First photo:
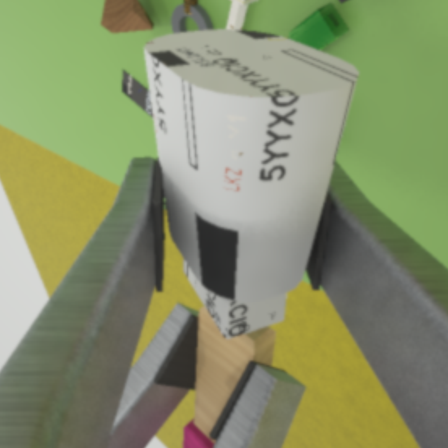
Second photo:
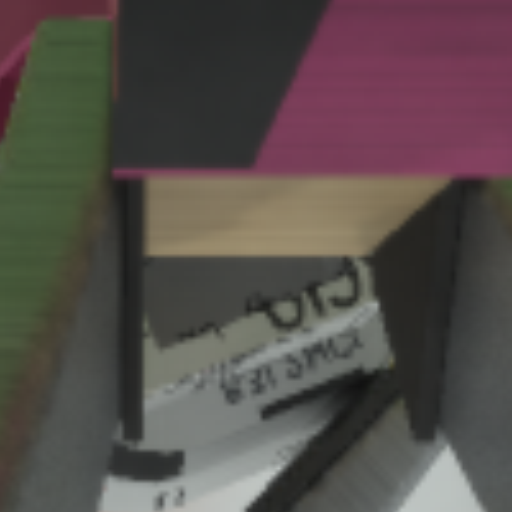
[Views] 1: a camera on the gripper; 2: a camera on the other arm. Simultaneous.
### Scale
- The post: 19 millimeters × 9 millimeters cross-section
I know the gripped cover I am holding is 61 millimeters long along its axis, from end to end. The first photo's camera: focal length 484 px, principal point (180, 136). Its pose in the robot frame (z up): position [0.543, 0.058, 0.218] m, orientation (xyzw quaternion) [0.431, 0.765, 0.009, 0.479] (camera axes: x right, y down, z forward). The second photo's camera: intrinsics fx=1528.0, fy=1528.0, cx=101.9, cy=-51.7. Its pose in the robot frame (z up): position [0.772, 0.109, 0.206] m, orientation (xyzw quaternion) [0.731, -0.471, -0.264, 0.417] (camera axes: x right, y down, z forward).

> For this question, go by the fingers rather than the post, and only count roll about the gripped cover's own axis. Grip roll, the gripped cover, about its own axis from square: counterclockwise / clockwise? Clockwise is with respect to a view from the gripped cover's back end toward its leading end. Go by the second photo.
counterclockwise

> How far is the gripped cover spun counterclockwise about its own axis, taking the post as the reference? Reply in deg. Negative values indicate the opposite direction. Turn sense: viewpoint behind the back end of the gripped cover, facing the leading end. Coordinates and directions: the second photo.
-21

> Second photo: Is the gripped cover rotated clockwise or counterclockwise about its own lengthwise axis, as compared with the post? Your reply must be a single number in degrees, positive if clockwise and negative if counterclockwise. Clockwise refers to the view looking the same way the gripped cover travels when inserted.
21

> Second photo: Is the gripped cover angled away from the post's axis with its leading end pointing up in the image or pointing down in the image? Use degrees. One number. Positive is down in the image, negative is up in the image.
-3

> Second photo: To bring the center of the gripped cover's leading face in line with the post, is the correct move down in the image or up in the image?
up

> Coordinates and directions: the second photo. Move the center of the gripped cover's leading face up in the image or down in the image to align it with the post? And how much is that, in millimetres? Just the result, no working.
up, 3 mm

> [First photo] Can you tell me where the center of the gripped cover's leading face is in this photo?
(230, 293)

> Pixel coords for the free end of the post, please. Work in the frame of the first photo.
(237, 316)

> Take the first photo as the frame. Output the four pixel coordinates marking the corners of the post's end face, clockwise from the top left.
(205, 305), (222, 294), (270, 327), (253, 341)

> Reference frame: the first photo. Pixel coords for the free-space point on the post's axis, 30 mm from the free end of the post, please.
(245, 219)

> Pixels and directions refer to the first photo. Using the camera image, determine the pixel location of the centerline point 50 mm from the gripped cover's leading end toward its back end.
(238, 108)

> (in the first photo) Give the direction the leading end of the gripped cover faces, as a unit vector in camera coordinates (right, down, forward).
[0.01, 0.91, 0.42]

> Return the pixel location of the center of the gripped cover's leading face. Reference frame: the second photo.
(238, 262)

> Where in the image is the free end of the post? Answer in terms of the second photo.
(246, 205)

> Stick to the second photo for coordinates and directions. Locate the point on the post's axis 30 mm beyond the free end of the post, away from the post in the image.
(221, 255)

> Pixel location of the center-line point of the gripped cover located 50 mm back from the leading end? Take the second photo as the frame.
(203, 338)

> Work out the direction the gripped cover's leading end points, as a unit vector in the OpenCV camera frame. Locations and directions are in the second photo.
[0.00, -0.37, -0.93]

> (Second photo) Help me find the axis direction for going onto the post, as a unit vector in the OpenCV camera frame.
[0.00, -0.33, -0.94]

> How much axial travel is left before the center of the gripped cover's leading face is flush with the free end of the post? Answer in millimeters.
10 mm

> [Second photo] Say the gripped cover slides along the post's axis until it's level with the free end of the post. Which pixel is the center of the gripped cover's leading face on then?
(248, 246)

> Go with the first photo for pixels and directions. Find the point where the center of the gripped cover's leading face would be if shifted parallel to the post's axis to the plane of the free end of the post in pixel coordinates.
(228, 322)

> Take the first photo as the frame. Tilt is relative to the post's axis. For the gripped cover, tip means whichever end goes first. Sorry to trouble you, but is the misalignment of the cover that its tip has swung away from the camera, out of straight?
Yes

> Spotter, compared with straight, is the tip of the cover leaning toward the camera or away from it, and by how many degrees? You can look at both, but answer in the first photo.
Away from the camera, 2°

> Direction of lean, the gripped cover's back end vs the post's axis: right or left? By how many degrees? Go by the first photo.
left, 1°

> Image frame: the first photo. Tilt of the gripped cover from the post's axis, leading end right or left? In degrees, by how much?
right, 1°
